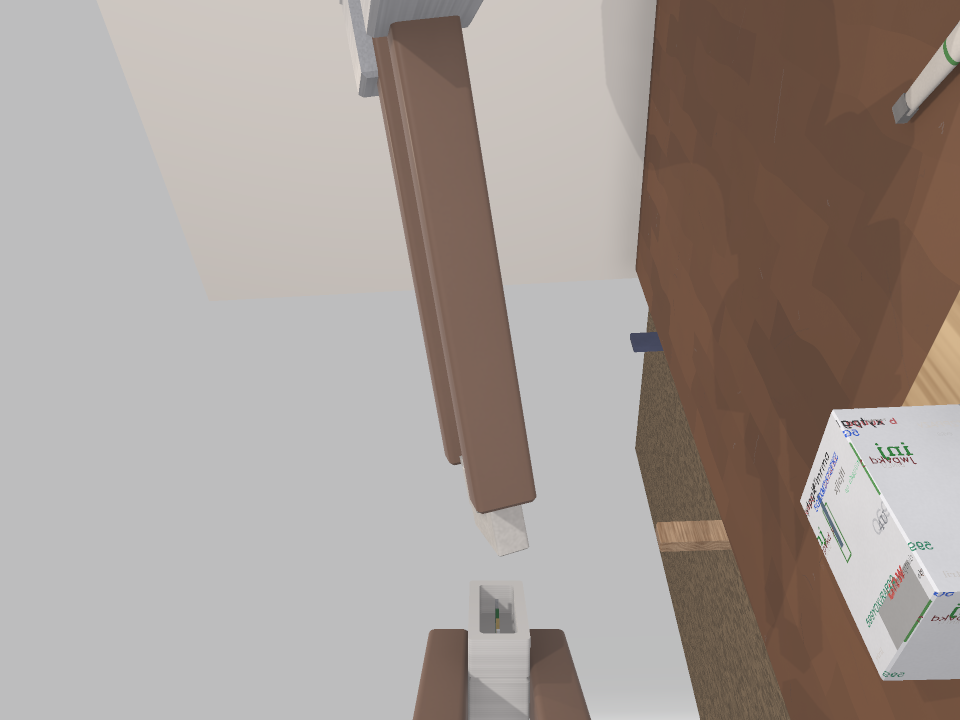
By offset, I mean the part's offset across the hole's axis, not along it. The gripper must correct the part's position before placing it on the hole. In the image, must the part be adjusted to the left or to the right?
To the left
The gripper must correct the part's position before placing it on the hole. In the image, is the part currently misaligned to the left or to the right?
To the right
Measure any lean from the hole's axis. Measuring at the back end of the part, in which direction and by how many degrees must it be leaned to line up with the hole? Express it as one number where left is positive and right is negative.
-11°
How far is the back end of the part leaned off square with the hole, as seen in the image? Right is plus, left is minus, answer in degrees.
-11°
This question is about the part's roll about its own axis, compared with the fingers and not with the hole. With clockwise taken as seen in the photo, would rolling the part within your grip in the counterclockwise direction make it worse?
Yes
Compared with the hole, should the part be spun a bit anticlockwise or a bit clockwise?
clockwise
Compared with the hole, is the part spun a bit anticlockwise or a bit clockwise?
anticlockwise
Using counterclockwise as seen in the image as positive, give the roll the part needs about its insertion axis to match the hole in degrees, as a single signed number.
-15
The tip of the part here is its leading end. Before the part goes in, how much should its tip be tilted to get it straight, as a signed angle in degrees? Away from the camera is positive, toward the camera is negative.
-3°
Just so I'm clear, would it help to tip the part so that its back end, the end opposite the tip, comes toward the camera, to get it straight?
No
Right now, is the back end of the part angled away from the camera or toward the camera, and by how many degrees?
Toward the camera, 3 degrees
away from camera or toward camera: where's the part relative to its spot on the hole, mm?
away from camera, 8.5 mm
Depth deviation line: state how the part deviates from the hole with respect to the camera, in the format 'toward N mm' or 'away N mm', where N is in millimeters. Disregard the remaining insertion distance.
away 8.5 mm
